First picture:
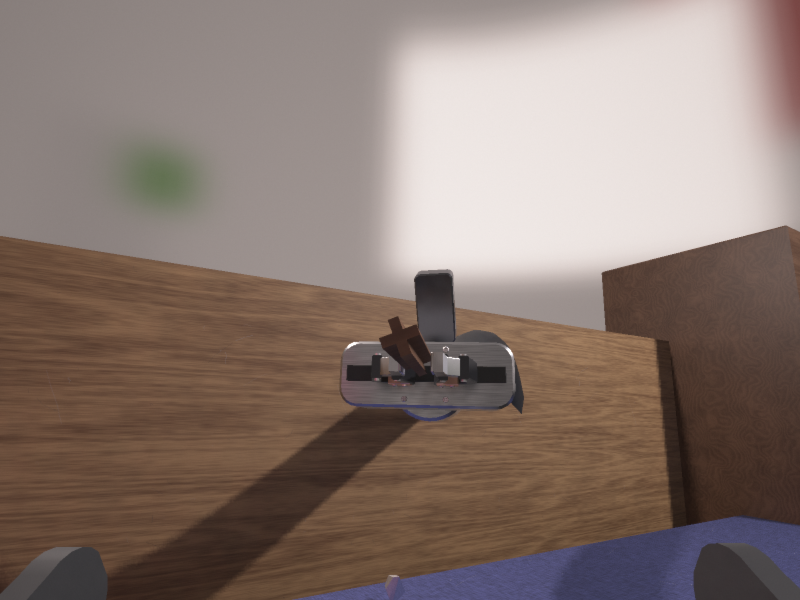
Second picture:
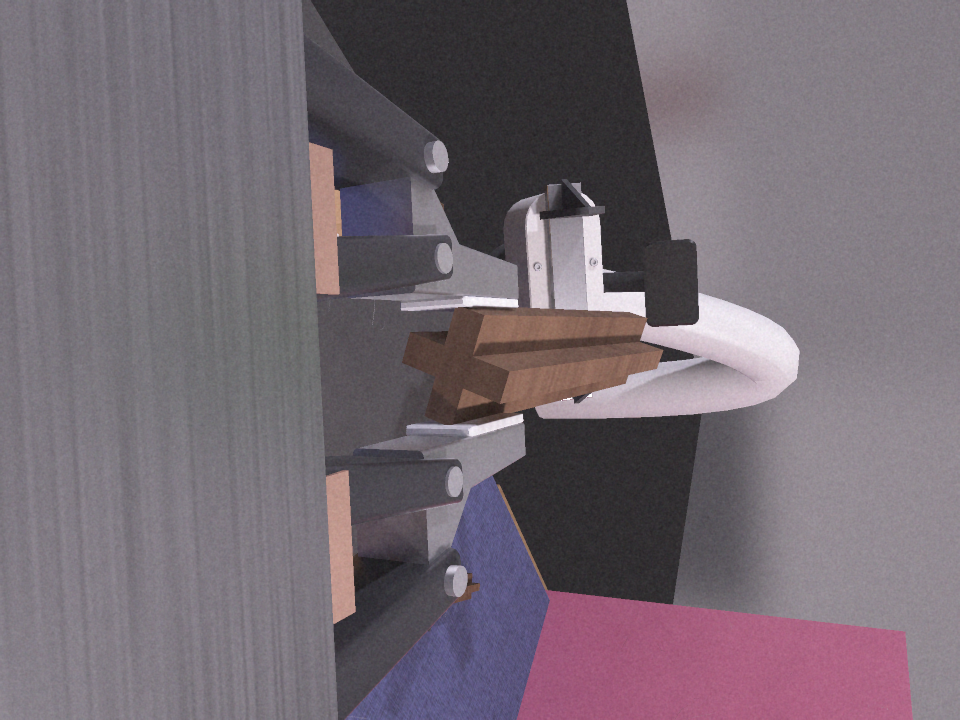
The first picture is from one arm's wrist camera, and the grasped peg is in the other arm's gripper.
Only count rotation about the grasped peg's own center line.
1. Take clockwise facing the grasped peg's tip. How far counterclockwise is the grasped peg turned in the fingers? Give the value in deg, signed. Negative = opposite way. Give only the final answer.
21

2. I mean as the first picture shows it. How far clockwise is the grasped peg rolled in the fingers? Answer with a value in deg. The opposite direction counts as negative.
-21
